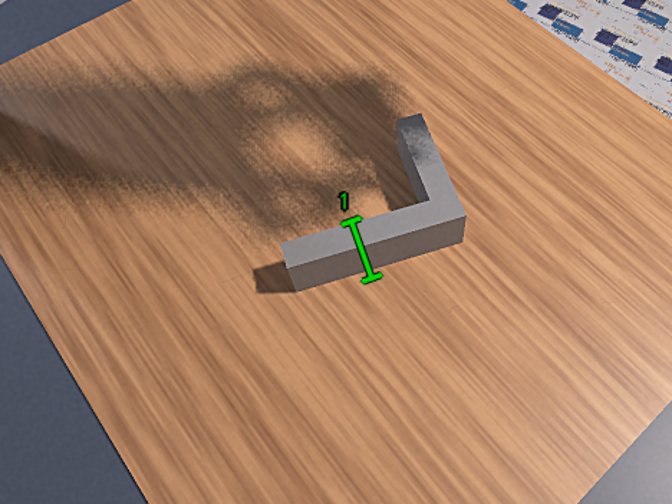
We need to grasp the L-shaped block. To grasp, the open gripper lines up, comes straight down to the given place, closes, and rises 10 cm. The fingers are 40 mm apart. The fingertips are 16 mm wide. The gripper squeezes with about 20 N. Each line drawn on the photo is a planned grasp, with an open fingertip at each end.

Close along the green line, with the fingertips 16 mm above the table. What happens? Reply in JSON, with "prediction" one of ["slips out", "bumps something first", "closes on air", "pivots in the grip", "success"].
{"prediction": "success"}
